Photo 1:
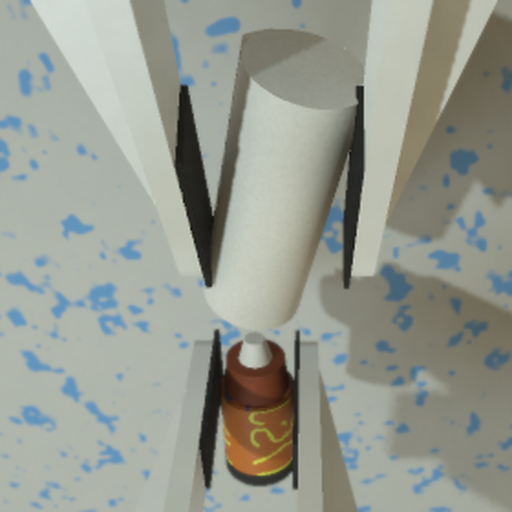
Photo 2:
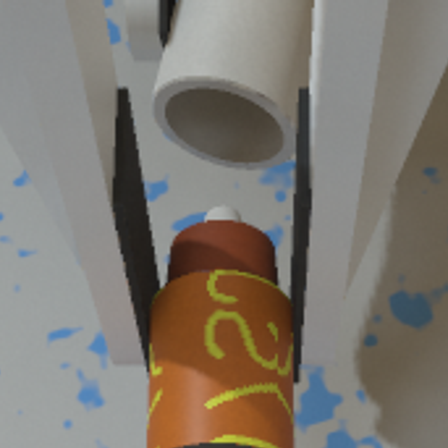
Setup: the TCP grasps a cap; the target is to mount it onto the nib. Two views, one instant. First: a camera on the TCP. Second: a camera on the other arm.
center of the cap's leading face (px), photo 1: (251, 293)
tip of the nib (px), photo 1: (254, 338)
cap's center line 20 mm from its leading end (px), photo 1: (270, 218)
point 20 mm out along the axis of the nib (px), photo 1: (250, 260)
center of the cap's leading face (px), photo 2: (224, 127)
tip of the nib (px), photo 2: (223, 217)
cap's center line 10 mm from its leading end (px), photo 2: (241, 57)
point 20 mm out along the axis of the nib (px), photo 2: (224, 90)
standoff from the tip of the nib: 13 mm
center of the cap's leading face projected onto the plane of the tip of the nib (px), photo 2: (223, 211)
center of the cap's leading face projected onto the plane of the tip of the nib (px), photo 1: (254, 342)
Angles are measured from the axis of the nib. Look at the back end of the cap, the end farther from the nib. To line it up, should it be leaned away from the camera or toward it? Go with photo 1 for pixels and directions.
Away
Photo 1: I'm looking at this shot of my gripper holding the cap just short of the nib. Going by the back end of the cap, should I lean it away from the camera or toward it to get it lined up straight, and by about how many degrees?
Away from the camera, 11°
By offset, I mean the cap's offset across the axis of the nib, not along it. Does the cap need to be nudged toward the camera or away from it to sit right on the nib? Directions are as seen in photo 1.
Away from it
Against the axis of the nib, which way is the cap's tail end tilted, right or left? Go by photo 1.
right
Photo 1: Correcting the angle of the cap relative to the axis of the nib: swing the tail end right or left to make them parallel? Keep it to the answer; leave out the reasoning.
left
